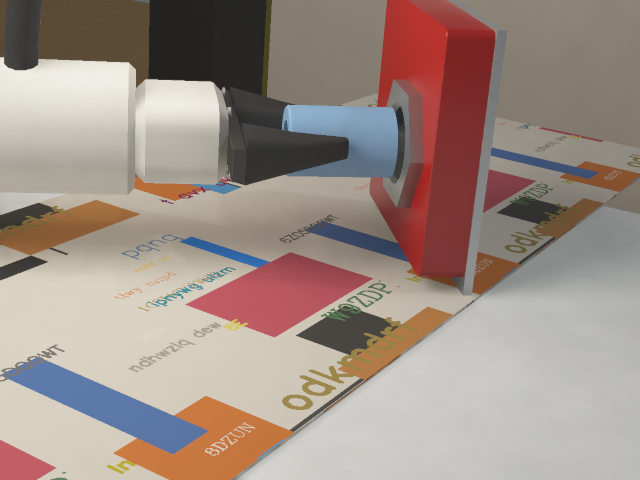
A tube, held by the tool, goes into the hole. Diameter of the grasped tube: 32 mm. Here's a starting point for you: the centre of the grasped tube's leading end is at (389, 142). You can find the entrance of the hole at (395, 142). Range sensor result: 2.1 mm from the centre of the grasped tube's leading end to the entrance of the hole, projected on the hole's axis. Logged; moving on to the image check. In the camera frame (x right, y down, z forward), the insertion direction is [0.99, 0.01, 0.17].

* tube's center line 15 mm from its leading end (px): (357, 141)
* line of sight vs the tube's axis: 77.2°
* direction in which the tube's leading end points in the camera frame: [0.99, 0.00, 0.16]
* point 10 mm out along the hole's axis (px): (373, 142)
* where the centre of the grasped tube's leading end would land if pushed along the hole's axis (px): (394, 142)
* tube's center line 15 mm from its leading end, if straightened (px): (357, 141)

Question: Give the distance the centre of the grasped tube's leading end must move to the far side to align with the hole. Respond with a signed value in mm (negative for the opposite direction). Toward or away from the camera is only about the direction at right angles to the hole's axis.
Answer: -1.2

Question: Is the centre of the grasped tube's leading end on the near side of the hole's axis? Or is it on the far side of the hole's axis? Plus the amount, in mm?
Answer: far side, 1.2 mm
